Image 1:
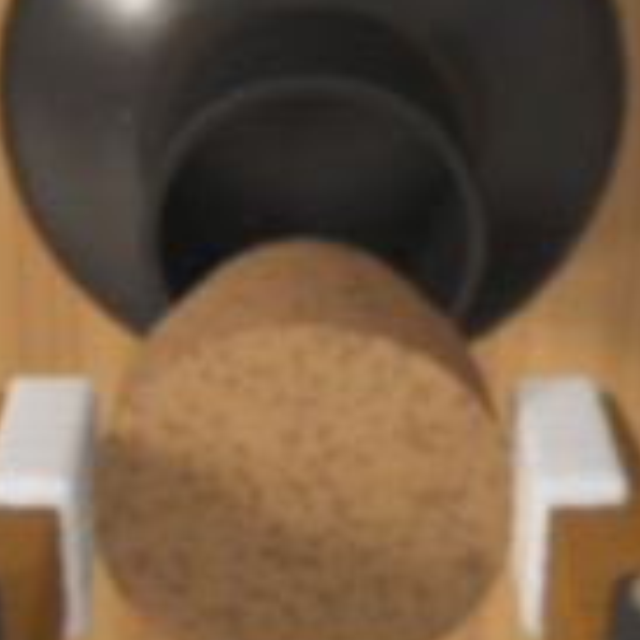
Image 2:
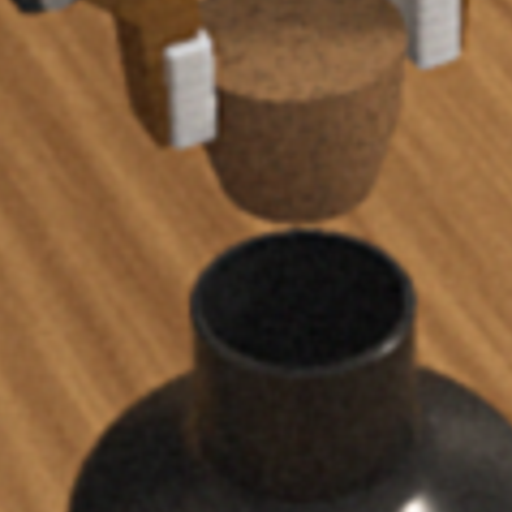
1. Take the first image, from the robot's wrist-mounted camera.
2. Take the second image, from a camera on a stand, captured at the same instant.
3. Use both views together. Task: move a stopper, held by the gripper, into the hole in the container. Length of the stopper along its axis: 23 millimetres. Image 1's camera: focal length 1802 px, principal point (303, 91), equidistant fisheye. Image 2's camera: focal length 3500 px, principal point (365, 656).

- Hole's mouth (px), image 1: (313, 244)
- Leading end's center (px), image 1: (305, 359)
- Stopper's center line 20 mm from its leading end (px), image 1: (303, 492)
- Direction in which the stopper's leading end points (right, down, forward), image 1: [0.01, -0.33, 0.94]
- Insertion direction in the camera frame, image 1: [0.00, -0.30, 0.95]
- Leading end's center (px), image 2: (298, 176)
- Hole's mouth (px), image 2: (302, 298)
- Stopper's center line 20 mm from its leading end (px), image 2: (293, 52)
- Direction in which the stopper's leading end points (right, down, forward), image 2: [0.02, 0.71, 0.70]
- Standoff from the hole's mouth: 19.8 mm
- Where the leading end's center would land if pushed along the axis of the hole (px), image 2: (301, 289)
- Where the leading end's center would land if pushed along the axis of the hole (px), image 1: (305, 262)
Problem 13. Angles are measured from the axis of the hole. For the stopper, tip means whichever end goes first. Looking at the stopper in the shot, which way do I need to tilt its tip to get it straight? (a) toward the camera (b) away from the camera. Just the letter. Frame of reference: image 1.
b
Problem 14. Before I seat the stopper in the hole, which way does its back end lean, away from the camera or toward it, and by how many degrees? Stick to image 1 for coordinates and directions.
Away from the camera, by 2 degrees.
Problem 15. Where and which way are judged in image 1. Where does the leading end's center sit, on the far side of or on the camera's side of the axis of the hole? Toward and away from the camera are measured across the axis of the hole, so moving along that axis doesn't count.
Far side
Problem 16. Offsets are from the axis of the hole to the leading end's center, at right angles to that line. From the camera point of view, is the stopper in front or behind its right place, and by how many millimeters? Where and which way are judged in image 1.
Behind, 1.8 mm
